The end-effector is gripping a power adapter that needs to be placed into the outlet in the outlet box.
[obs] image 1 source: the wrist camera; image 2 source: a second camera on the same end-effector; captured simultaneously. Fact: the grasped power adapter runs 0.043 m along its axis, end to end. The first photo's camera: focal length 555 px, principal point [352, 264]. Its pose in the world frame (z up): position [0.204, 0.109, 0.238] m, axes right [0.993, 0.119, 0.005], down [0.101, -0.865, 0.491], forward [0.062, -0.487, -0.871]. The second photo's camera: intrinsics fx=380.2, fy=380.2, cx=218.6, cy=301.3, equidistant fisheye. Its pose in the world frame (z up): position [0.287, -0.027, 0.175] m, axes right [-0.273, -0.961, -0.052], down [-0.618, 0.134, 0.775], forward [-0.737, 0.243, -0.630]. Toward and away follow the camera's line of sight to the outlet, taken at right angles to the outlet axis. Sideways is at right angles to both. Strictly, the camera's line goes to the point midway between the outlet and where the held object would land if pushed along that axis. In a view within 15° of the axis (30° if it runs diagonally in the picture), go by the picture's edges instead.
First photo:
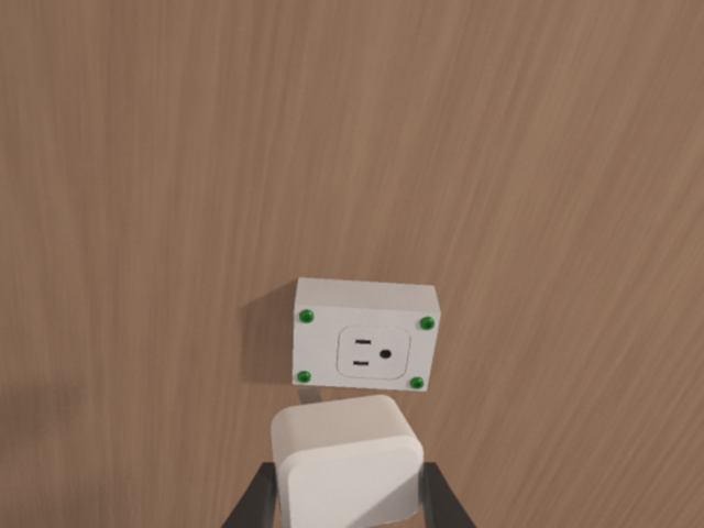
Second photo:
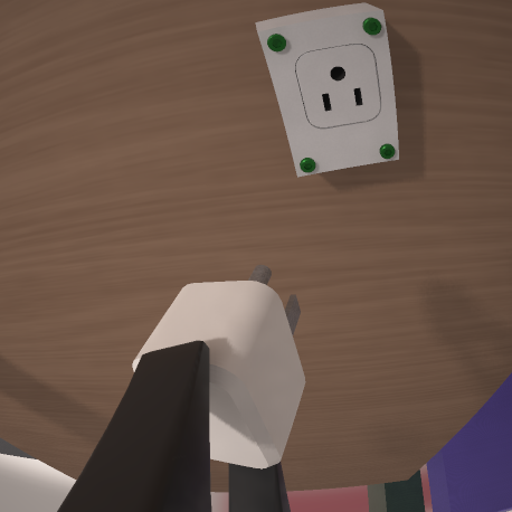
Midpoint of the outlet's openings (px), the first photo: [372, 353]
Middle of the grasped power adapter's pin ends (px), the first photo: [324, 406]
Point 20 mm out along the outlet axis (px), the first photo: [374, 382]
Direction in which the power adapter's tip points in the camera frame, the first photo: [-0.22, -0.24, 0.95]
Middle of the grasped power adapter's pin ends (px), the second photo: [269, 288]
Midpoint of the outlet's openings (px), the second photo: [340, 87]
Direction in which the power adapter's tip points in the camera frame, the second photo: [0.37, -0.65, 0.66]
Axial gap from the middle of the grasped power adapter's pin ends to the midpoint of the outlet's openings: 74 mm
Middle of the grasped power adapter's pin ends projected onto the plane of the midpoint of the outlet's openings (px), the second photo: [261, 153]
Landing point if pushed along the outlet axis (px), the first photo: [331, 282]

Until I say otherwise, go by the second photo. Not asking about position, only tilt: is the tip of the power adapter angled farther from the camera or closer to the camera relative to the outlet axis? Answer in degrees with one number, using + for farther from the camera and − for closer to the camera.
13

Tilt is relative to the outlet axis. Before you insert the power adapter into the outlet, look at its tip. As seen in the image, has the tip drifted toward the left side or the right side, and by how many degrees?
The right side, 15 degrees

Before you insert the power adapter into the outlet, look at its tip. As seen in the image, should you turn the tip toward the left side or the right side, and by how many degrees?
The left side, 15 degrees

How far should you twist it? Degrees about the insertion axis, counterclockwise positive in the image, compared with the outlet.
-4

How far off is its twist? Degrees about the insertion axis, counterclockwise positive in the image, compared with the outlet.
+4

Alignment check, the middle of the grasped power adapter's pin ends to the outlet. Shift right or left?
Right

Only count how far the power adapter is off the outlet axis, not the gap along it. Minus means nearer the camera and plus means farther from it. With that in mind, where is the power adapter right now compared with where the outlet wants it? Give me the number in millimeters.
+19 mm

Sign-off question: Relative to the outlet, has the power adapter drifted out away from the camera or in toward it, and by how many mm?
Out away from the camera, 19 mm
